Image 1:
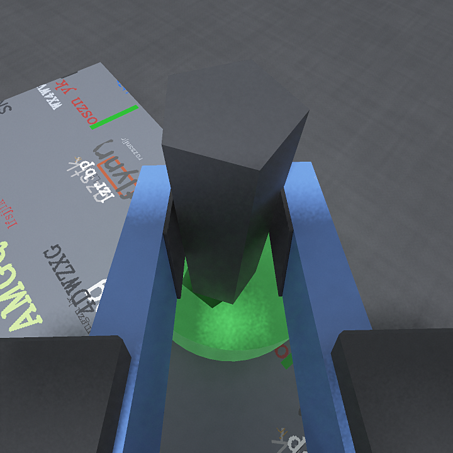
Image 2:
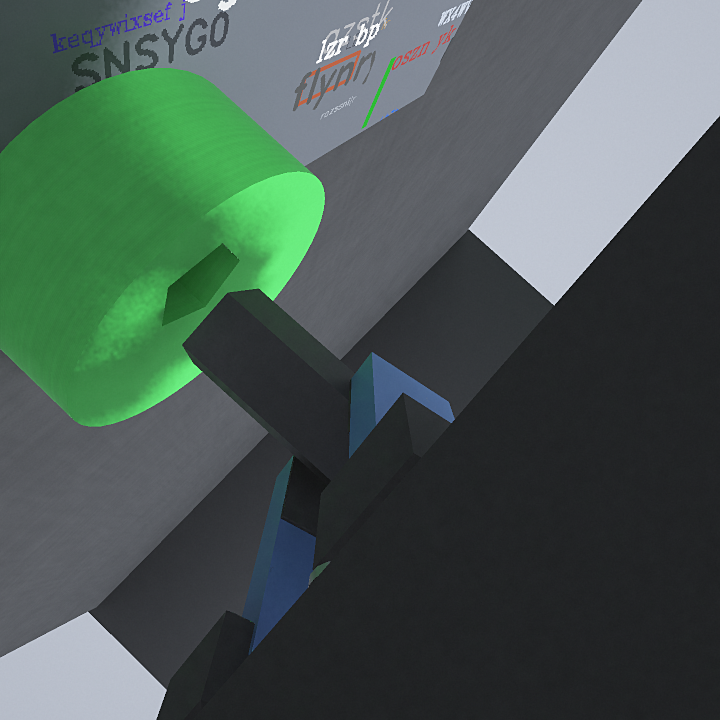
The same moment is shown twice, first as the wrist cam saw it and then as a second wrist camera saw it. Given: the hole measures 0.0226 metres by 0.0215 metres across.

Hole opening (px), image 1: (213, 274)
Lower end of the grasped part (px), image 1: (221, 272)
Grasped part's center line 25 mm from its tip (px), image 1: (223, 240)
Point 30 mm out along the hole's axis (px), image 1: (216, 237)
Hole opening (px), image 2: (200, 285)
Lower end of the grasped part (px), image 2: (220, 324)
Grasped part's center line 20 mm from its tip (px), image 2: (291, 388)
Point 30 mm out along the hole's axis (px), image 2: (304, 381)
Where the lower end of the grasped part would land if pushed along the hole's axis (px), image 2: (188, 294)
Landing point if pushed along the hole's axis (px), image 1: (220, 281)
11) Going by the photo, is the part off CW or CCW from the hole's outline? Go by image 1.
It's off 21° CCW.
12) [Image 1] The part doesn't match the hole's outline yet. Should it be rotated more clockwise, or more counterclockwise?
It should be rotated more clockwise.
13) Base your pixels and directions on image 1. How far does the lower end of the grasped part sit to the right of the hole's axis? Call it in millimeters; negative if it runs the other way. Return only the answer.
2.5
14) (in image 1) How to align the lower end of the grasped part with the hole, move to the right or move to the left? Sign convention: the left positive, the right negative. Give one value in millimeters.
2.5
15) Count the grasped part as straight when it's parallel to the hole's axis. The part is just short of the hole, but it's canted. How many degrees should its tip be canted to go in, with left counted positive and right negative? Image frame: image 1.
+2°
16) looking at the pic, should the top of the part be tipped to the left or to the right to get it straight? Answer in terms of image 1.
right
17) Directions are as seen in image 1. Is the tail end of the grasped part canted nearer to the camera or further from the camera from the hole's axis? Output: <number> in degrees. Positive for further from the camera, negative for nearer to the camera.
-1
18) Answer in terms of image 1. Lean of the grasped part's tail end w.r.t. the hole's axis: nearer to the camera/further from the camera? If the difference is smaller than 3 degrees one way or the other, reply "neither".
neither
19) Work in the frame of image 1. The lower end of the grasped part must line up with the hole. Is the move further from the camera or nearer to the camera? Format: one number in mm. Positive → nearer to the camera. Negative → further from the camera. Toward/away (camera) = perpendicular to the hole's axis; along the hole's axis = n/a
-2.1
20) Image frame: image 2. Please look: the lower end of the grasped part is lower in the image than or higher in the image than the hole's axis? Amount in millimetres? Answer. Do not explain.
3.1 mm lower
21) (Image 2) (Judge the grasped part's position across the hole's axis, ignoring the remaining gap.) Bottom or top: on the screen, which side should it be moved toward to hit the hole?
top
